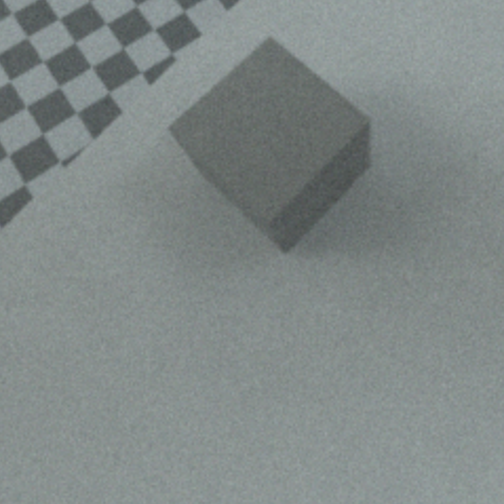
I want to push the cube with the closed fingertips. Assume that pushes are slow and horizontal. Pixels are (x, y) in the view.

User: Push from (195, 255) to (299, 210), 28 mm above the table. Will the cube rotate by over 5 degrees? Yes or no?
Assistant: Yes
